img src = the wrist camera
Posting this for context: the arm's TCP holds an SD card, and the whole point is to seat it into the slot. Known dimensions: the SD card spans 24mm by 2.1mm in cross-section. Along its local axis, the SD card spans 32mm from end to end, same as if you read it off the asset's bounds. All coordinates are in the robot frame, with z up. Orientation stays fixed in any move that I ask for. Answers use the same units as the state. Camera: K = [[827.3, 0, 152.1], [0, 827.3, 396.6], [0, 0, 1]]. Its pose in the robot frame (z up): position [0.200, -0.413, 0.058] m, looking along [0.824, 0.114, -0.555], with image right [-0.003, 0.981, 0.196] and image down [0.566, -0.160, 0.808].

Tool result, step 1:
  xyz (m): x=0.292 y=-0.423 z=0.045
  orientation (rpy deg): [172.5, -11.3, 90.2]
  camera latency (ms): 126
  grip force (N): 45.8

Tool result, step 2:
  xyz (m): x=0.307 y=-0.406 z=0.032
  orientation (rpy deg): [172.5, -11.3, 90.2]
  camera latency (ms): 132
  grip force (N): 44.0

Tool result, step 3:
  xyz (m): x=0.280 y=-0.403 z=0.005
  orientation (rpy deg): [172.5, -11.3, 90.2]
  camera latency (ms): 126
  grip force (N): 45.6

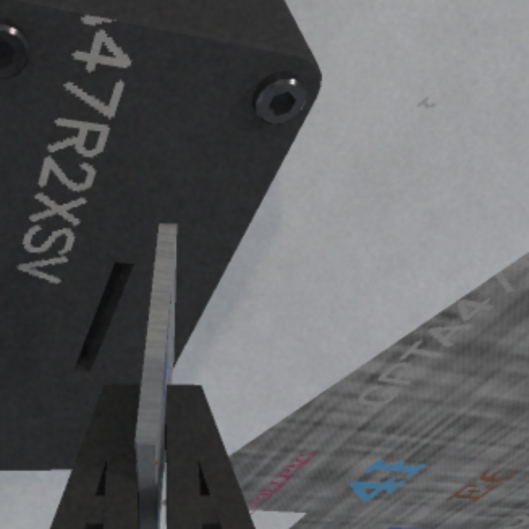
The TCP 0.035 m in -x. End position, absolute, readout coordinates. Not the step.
x=0.245 y=-0.403 z=0.005
